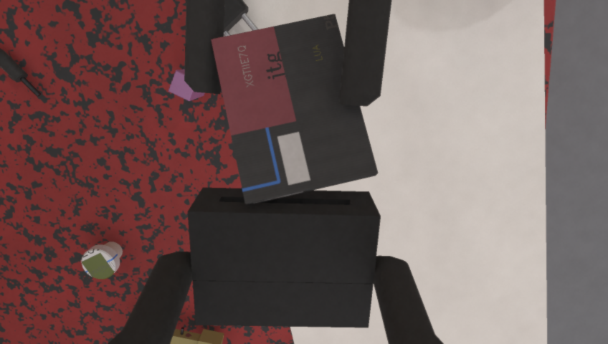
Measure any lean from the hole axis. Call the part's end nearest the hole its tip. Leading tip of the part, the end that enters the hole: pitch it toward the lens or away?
Away
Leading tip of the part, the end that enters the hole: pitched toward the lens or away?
Toward the lens
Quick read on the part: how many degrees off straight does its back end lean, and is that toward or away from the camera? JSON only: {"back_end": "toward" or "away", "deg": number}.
{"back_end": "away", "deg": 29}
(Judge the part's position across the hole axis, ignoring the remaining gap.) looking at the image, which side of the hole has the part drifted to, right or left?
right
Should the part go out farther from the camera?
Yes
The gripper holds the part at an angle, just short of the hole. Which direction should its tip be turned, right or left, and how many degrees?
Left, 15 degrees
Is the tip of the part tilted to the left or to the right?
The tip is tilted to the right.
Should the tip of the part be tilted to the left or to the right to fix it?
The tip should be tilted to the left.
